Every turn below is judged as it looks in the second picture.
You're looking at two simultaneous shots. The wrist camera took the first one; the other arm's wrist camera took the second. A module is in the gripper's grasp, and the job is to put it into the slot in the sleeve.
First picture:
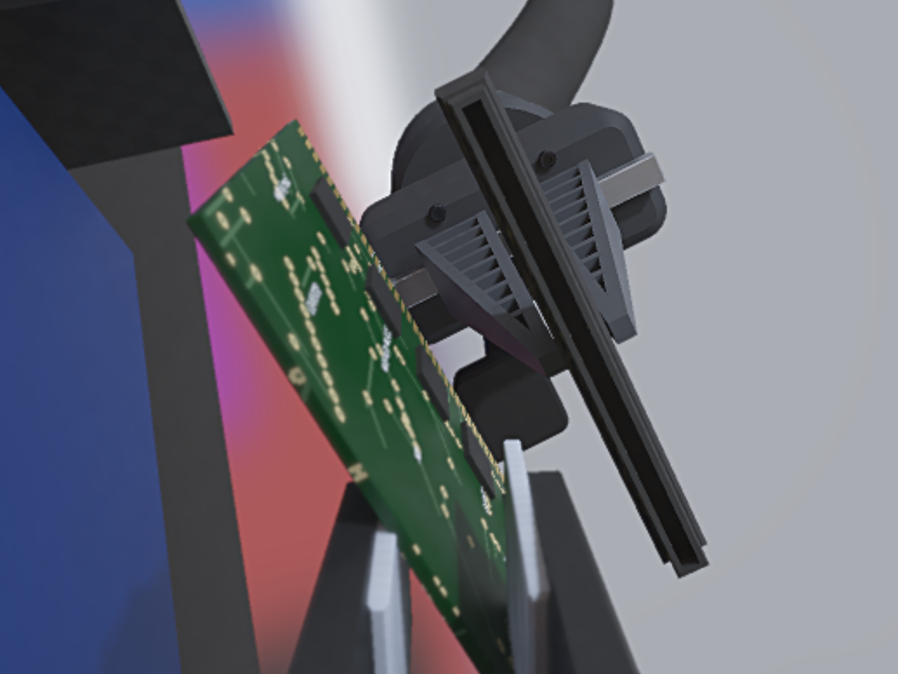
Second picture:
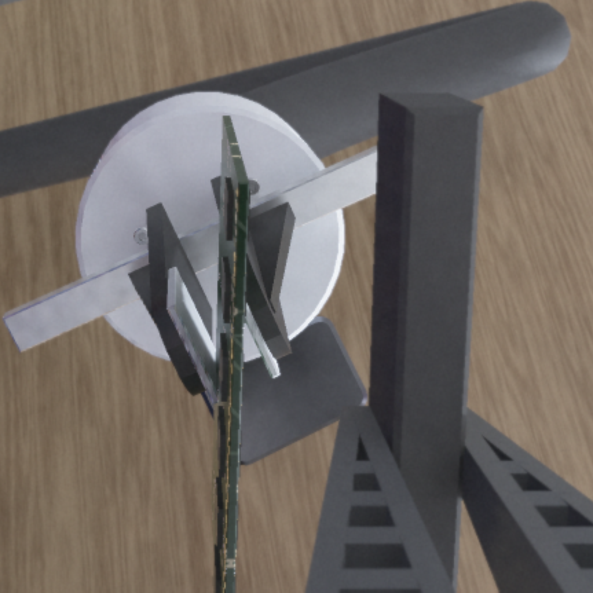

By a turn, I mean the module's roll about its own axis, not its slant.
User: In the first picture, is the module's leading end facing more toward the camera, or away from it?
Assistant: Away
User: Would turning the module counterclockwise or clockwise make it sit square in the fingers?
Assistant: Counterclockwise
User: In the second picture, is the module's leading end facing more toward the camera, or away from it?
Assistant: Toward
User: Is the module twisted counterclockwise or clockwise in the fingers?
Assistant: Clockwise
